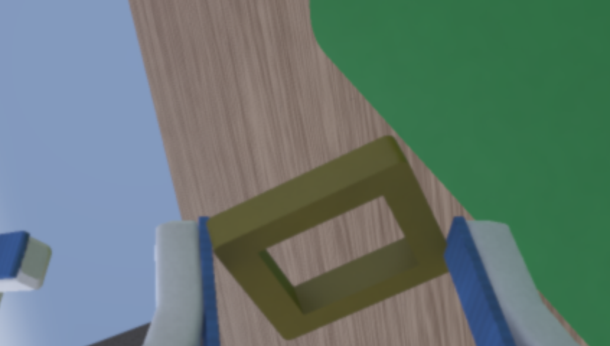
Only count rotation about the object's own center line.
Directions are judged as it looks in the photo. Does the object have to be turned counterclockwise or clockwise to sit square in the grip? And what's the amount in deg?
28° clockwise
